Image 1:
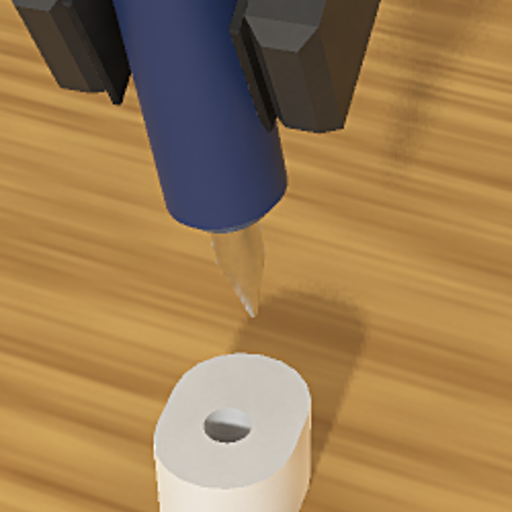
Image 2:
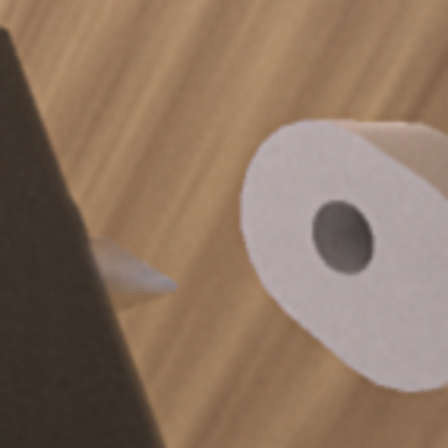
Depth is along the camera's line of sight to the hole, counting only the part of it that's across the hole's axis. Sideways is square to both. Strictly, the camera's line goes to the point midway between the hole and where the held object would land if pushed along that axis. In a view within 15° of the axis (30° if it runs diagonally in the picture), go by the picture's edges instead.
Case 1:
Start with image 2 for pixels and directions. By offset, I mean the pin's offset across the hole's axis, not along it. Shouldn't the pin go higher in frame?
Yes
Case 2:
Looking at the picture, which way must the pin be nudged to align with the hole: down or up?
Up
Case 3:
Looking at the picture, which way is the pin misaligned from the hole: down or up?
Down
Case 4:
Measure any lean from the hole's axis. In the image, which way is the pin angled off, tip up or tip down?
Tip down
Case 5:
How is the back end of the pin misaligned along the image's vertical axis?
Tilted up
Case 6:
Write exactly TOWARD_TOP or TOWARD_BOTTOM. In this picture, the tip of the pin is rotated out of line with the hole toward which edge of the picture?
TOWARD_BOTTOM
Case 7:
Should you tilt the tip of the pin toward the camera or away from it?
toward
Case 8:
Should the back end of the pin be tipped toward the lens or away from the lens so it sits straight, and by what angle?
Away from the lens, 5°
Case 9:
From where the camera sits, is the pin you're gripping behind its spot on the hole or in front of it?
Behind
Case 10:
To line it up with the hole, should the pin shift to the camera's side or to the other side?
the camera's side
